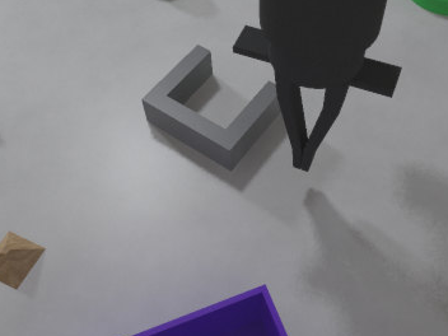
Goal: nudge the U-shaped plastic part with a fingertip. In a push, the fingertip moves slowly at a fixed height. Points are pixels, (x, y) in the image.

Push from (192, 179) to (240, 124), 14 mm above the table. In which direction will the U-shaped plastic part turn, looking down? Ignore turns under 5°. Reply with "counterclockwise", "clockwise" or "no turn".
counterclockwise
